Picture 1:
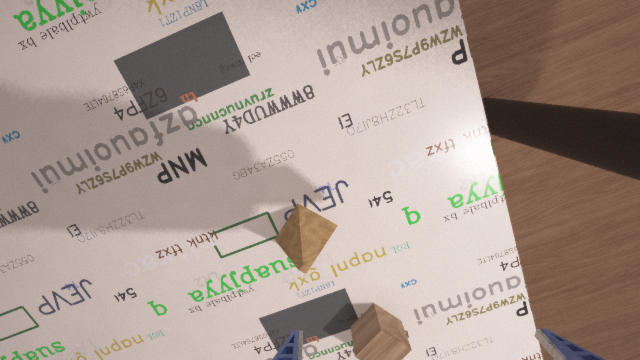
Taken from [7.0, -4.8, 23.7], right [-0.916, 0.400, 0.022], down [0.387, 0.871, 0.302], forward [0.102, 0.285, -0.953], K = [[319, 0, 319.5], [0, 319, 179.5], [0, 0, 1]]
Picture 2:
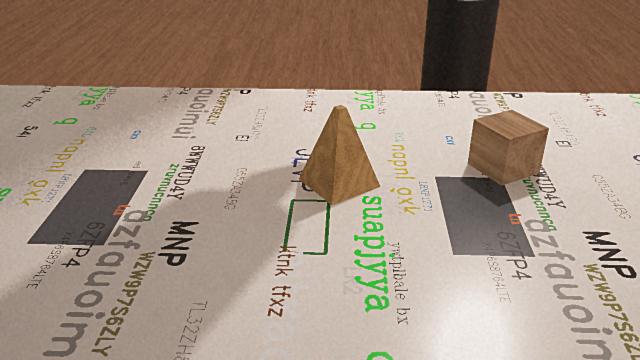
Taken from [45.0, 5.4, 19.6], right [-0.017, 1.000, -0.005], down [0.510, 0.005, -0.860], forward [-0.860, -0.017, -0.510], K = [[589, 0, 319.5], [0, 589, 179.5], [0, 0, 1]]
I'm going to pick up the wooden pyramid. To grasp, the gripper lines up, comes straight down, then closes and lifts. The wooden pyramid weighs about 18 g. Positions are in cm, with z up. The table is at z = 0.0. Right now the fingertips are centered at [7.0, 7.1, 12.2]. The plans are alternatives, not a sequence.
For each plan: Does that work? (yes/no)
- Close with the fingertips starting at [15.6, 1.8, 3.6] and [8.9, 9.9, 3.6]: yes
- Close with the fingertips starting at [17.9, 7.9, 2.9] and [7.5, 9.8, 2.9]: no
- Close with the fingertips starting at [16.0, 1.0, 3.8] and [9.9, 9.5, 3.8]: yes
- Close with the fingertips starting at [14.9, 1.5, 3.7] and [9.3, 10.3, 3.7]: yes
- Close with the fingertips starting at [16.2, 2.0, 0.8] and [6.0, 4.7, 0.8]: no
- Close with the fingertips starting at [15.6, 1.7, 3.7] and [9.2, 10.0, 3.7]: yes
